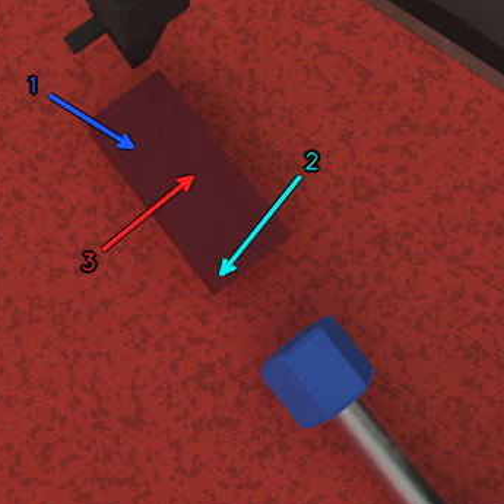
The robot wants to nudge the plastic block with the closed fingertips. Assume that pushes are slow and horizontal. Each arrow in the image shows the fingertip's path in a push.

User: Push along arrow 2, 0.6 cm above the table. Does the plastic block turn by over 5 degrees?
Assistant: Yes.
